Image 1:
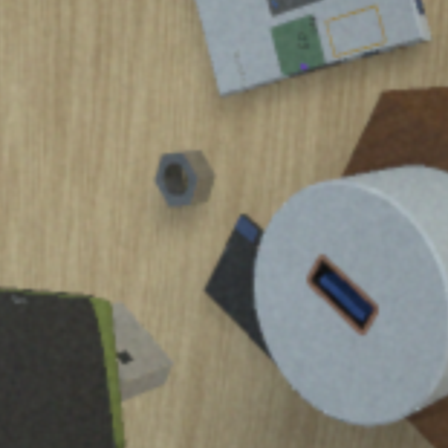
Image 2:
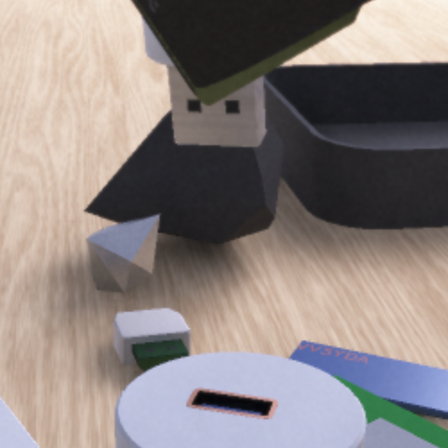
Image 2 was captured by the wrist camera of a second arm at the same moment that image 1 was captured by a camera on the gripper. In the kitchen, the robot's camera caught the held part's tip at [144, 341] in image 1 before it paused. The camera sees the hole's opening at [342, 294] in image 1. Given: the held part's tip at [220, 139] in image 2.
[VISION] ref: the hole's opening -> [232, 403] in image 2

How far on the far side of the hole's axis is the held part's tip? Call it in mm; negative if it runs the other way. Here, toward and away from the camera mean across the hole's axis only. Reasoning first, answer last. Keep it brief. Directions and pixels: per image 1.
Image 1: leading end at [144, 341], hole at [342, 294]
Image 2: leading end at [220, 139], hole at [232, 403]
Let g be the gap along the axis, d the offset away from image 1's camera, and s the offset downward in image 1
s ≈ -2.2 mm
In image 1 it looks 26.9 mm out along the axis: 0.6 g + 0.8 d + 0.01 s = 26.9
In image 2 it looks 36.3 mm out along the axis: 0.86 g - 0.34 d - 0.37 s = 36.3
Solving: g = 42.1 mm, d = 2.1 mm
=> 2.1
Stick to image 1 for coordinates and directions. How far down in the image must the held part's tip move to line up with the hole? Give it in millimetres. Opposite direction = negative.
2.2
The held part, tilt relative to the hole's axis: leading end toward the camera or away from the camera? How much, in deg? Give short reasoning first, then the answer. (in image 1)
If it were straight, the held part would be seen about 48° from end-on
It's seen about 58° from end-on
Its back end leans 58 - 48 = 10° away from the camera, so its leading end points toward the camera
=> 10° toward
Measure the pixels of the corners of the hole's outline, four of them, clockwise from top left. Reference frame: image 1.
[321, 258], [375, 308], [362, 331], [309, 281]
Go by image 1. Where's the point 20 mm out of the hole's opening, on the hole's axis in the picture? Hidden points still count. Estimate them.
[264, 320]
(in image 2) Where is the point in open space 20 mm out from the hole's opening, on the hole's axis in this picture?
[237, 286]
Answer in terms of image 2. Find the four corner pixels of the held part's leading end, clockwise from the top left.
[183, 130], [266, 133], [259, 148], [174, 144]
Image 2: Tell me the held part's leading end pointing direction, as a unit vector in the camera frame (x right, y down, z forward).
[0.08, 0.80, 0.60]
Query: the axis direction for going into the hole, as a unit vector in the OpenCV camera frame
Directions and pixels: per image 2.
[-0.02, 0.88, 0.48]
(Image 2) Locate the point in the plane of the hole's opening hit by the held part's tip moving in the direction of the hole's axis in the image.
[212, 401]
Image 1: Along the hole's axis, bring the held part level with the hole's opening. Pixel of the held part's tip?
[327, 284]
